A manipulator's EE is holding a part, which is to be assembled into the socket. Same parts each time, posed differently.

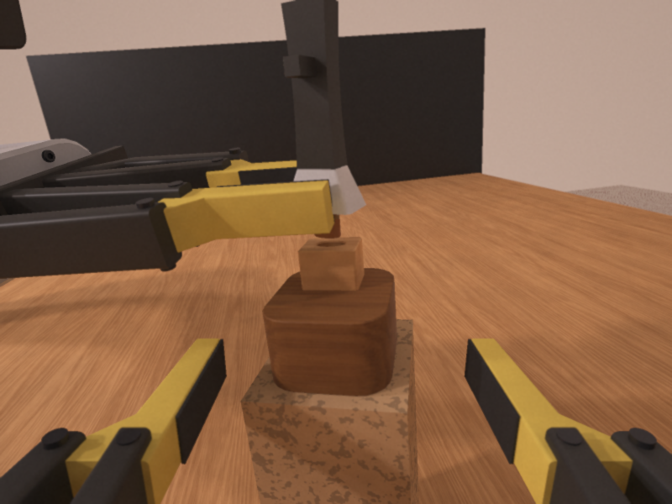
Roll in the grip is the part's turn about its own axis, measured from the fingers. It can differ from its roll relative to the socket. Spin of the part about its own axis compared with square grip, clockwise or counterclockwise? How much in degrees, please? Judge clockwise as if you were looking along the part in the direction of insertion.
clockwise, 14°
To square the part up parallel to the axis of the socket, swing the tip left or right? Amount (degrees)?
right, 1°
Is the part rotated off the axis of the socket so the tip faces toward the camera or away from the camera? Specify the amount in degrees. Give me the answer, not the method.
away, 2°
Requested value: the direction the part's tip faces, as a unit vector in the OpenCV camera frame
[0.06, 0.94, 0.33]

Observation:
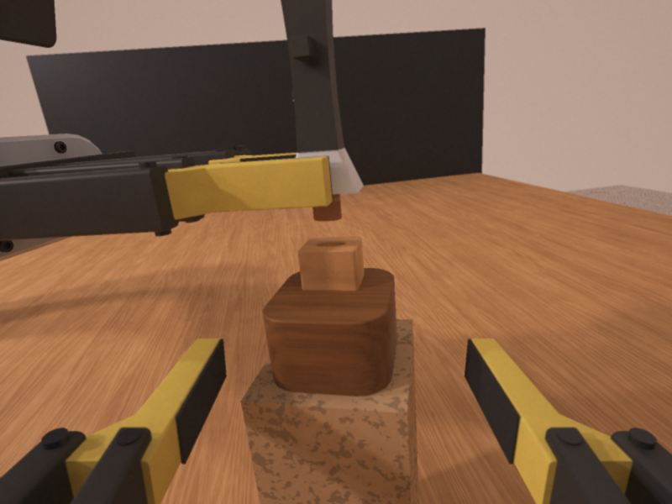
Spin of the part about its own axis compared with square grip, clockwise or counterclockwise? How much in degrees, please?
counterclockwise, 1°
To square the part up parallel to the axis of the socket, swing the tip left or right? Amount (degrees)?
0°
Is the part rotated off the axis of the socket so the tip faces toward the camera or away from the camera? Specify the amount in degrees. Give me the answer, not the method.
0°
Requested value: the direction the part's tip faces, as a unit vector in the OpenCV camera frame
[0.08, 0.95, 0.30]

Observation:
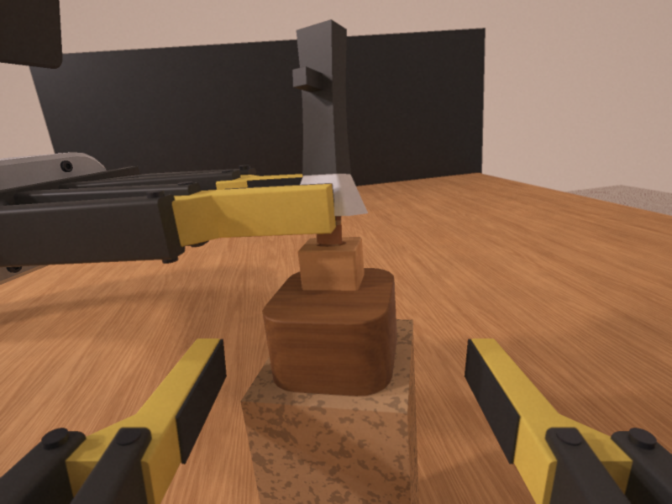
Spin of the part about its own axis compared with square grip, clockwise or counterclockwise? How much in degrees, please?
clockwise, 20°
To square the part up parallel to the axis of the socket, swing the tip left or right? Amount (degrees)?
right, 3°
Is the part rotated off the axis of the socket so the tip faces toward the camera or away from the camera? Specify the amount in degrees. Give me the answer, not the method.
toward, 10°
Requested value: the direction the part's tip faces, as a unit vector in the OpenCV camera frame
[0.03, 0.99, 0.14]

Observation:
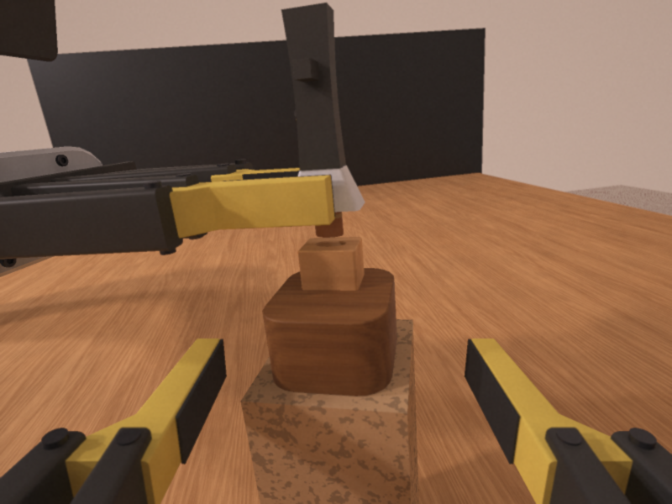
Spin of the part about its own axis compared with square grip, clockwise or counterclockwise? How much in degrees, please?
0°
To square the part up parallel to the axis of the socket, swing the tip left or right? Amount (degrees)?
0°
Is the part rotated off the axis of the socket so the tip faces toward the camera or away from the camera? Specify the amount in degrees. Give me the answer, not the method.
0°
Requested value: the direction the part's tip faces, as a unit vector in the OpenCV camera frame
[0.08, 0.95, 0.30]

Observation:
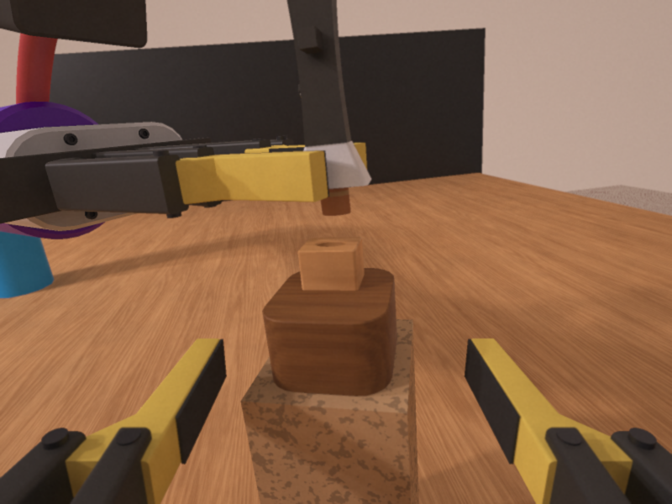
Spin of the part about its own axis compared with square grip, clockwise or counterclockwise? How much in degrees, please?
counterclockwise, 21°
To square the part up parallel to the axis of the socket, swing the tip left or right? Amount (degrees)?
left, 1°
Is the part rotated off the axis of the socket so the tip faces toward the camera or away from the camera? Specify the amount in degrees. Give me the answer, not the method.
0°
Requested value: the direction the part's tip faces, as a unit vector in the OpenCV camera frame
[0.11, 0.95, 0.30]

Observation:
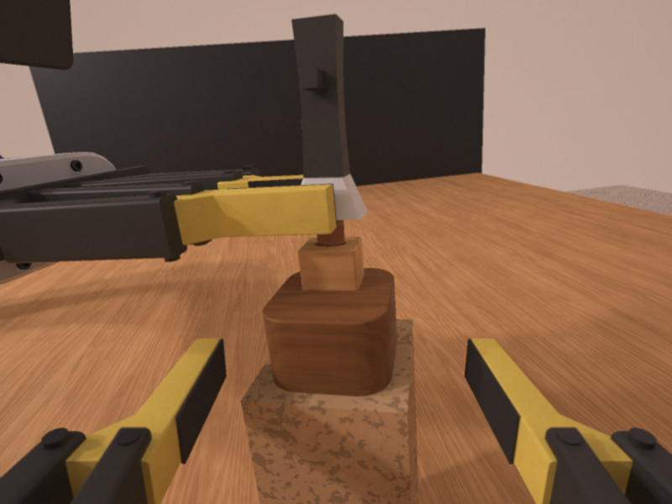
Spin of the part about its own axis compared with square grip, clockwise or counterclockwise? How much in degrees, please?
0°
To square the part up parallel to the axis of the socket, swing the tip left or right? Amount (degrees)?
right, 2°
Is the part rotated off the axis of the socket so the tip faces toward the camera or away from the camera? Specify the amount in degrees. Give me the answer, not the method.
toward, 1°
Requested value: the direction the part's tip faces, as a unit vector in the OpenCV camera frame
[0.05, 0.96, 0.29]

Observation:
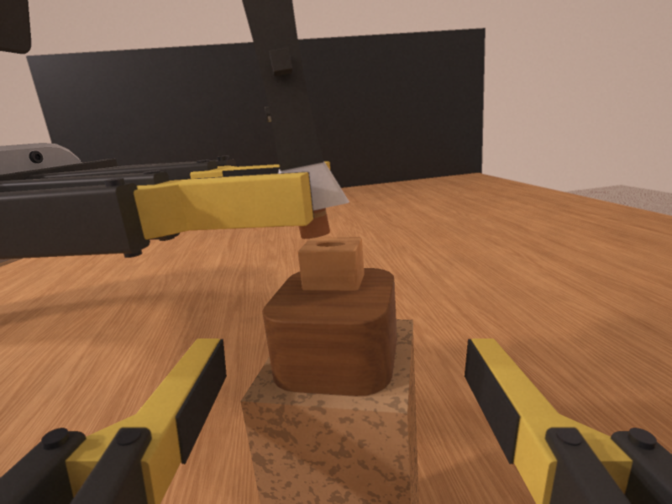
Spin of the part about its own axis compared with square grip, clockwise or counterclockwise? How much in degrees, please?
counterclockwise, 20°
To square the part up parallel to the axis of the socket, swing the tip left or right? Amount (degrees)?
left, 5°
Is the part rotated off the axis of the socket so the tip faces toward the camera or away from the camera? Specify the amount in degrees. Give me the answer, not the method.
toward, 1°
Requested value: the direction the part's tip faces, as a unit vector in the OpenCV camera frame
[0.18, 0.94, 0.29]

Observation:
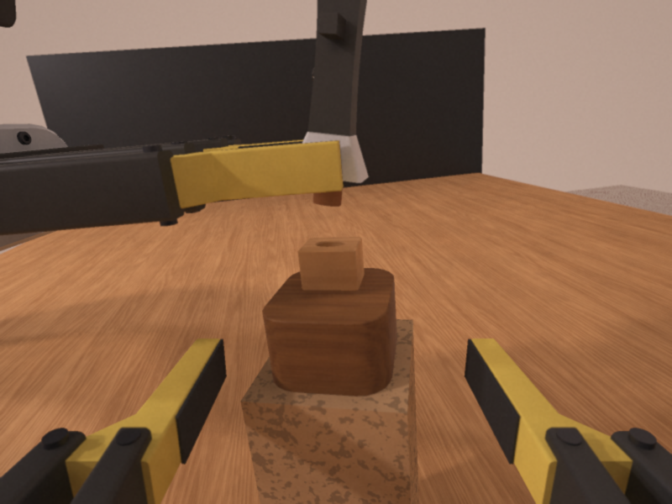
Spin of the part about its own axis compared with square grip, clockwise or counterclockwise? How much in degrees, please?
clockwise, 9°
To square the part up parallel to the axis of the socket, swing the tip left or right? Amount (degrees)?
right, 10°
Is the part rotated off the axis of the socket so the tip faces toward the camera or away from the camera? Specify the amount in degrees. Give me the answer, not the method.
away, 3°
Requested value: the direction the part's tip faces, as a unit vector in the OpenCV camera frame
[-0.09, 0.94, 0.33]
